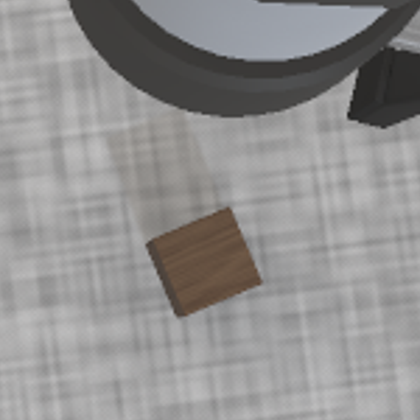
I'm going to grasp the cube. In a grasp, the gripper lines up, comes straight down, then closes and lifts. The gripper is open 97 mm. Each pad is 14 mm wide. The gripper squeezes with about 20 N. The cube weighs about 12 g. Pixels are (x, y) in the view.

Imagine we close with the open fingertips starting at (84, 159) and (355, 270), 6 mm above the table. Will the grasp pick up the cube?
No.
